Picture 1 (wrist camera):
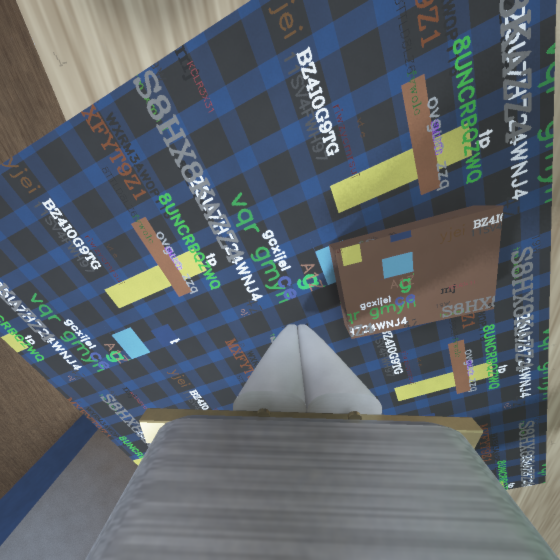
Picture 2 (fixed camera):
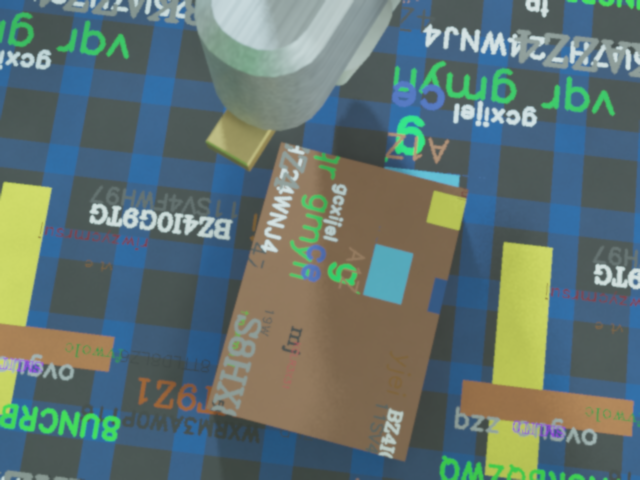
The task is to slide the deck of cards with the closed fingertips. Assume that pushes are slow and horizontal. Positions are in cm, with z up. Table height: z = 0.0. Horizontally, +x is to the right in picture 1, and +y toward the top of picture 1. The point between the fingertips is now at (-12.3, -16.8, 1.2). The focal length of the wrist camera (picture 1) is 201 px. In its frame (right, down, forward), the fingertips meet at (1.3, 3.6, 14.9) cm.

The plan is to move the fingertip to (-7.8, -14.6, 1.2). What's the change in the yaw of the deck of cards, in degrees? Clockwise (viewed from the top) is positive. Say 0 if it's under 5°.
0
